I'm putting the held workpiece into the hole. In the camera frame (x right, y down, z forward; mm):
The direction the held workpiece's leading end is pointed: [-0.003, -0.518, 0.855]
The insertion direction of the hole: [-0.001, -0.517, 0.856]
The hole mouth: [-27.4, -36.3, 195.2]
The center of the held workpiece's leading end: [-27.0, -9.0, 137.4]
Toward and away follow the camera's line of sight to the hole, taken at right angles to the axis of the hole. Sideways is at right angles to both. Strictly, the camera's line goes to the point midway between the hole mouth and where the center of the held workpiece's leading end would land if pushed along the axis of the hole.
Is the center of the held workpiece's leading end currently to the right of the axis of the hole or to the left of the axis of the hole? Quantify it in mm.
left, 2 mm

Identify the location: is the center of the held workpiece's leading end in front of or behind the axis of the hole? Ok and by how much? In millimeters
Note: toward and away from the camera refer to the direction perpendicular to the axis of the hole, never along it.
in front, 6 mm

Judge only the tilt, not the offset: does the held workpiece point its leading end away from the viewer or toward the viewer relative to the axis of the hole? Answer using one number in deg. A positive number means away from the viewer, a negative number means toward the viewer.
0

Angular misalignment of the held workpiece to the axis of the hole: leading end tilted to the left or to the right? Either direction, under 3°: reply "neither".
neither
